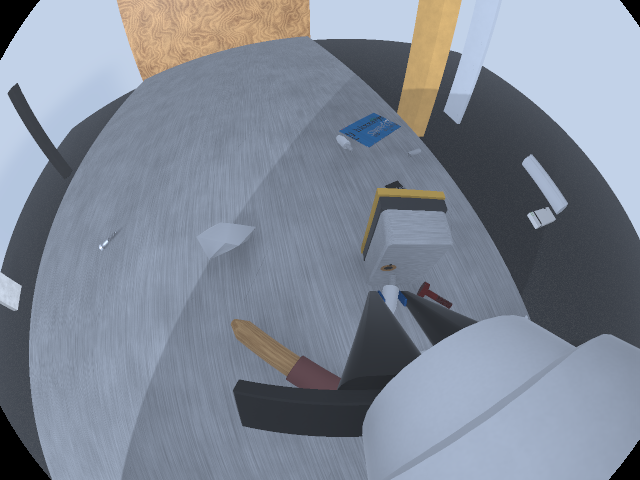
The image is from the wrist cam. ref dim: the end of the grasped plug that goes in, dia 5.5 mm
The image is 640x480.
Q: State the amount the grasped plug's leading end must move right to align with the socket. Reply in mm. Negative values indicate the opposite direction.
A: -3
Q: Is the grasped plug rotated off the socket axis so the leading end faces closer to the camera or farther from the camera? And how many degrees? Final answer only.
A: Farther, 11°
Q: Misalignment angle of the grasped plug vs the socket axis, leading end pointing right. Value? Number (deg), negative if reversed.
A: 14
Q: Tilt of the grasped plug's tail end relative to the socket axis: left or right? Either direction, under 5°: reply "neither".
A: Left
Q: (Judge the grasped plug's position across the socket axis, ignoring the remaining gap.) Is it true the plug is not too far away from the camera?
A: No
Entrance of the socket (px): (388, 268)
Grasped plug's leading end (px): (393, 275)
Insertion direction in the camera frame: [0.00, -0.86, 0.52]
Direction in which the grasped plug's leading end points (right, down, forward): [0.28, -0.76, 0.59]
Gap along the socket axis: 2 mm
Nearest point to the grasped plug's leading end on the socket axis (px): (388, 271)
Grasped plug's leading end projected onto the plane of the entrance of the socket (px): (393, 272)
